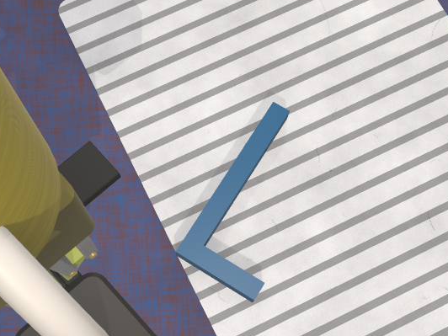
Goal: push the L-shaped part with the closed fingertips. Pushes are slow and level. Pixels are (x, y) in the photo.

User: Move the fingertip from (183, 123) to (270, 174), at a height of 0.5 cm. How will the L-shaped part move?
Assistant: It slides, and turns clockwise by about 25° (seen from above).

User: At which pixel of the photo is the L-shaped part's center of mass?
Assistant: (232, 206)

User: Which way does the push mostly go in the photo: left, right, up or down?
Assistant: right
